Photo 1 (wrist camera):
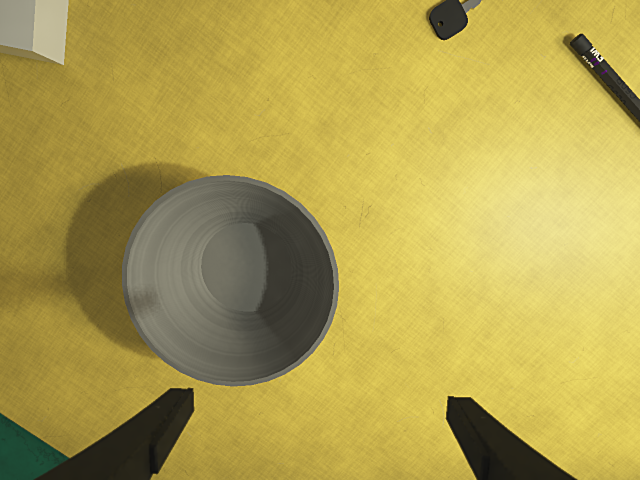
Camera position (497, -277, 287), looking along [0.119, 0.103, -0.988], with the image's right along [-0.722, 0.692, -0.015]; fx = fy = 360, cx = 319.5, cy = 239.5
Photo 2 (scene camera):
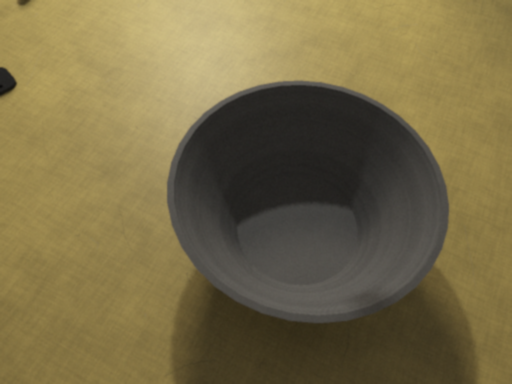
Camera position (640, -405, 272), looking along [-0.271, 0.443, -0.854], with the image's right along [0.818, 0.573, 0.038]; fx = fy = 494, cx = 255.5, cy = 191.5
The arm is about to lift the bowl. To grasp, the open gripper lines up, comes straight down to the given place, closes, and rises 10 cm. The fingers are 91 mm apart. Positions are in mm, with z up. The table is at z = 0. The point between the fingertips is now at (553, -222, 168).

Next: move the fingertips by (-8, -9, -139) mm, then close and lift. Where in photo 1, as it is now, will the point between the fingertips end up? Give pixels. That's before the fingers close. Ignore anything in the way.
(321, 273)

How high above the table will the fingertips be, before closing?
30 mm

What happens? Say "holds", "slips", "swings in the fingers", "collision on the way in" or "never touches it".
swings in the fingers
